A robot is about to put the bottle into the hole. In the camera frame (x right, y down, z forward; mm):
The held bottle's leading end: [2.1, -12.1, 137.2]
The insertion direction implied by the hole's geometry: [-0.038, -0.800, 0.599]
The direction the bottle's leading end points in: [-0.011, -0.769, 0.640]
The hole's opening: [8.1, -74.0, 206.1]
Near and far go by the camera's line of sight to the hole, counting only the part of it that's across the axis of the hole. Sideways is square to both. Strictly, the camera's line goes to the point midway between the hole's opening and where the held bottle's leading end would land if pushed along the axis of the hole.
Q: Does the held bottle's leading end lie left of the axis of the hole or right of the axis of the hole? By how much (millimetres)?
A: 7.8 mm left

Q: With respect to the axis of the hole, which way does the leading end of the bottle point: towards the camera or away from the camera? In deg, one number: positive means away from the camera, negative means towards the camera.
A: 3

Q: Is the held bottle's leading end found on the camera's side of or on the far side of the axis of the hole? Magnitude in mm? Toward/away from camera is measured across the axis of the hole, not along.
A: 18.8 mm to the camera's side

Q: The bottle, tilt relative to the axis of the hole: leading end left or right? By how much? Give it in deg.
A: 1° right
